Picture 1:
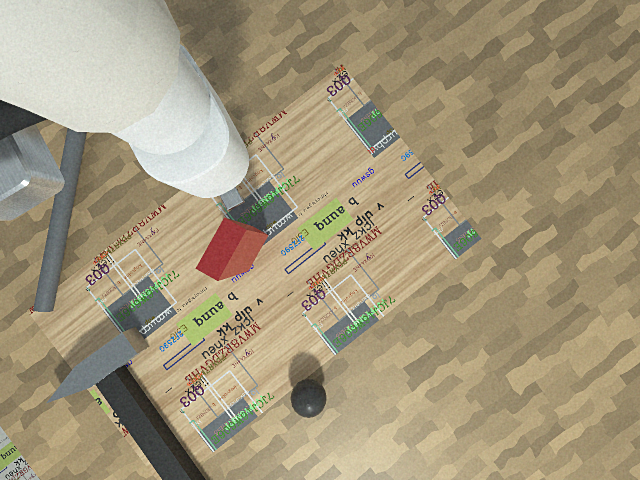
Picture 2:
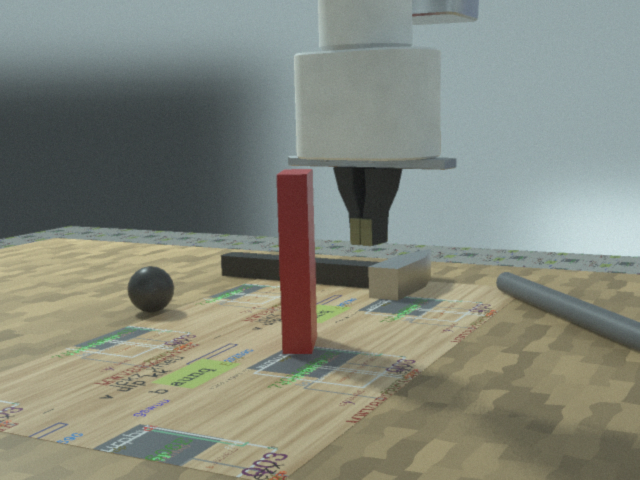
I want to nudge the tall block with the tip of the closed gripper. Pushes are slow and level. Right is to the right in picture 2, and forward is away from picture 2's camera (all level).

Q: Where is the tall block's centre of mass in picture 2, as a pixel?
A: [297, 259]
